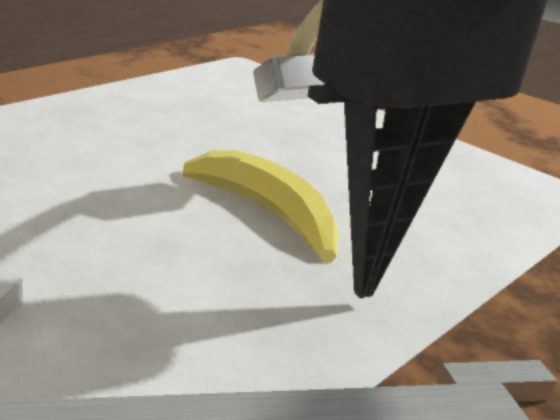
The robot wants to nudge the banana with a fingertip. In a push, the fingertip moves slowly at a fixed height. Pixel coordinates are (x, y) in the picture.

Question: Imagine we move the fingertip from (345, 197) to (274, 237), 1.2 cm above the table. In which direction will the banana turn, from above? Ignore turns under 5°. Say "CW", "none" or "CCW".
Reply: CW

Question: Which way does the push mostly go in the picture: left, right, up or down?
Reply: left
